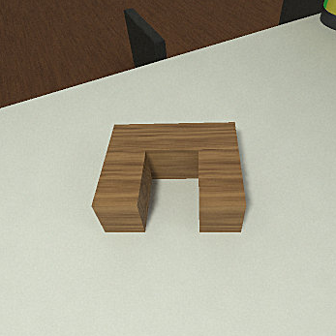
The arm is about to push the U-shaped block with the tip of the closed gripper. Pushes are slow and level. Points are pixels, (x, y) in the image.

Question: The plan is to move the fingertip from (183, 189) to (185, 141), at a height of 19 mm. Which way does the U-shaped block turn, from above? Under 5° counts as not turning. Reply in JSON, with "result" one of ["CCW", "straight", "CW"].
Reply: {"result": "CCW"}

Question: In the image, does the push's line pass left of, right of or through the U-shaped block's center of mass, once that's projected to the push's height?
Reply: Right of it

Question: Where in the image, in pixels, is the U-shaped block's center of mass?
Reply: (173, 169)

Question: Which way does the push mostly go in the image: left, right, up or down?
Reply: up
